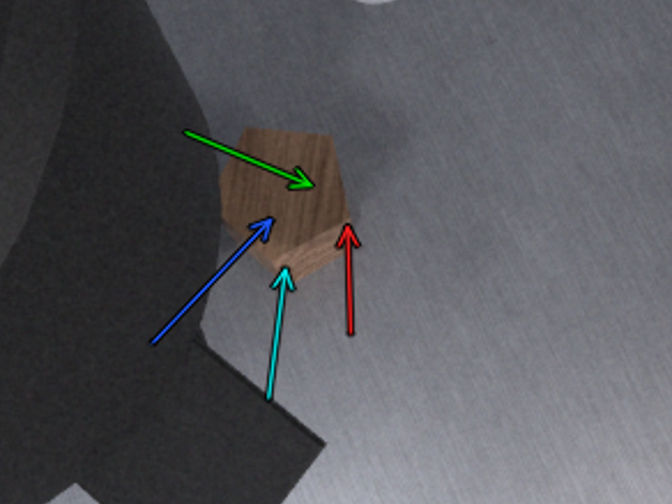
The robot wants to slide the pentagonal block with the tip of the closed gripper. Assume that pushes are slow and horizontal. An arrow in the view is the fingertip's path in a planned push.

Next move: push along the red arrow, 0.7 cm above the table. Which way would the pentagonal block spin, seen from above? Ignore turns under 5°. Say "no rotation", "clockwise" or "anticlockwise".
anticlockwise
